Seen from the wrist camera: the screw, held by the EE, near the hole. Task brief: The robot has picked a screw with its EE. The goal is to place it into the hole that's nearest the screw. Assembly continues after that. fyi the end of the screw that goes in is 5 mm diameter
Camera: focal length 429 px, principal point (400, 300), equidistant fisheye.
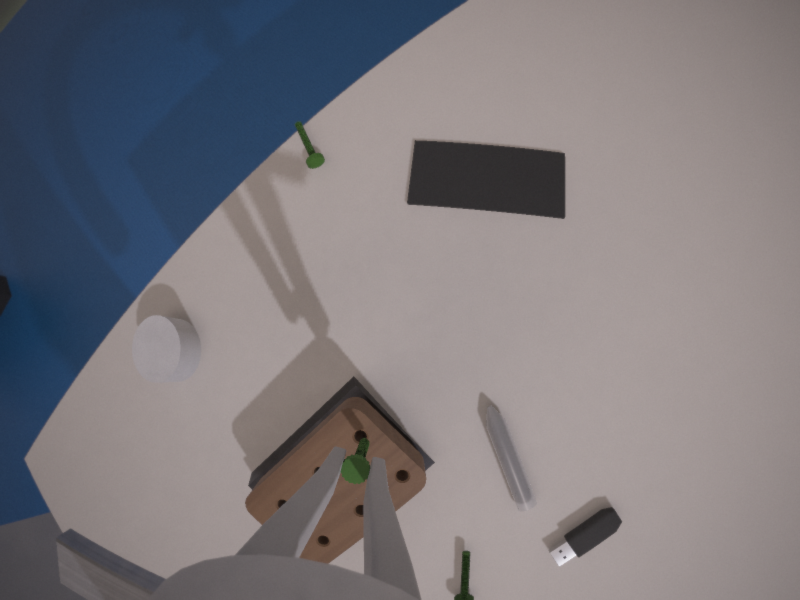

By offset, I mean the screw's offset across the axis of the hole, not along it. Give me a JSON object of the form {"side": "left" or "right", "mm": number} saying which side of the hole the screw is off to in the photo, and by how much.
{"side": "right", "mm": 2.8}
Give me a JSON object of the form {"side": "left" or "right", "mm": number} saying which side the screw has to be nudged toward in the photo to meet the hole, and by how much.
{"side": "left", "mm": 2.8}
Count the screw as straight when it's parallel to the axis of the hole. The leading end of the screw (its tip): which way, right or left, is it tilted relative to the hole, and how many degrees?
Right, 2°
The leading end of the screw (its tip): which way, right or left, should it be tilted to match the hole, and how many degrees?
Left, 2°
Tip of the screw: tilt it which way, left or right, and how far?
2° to the left
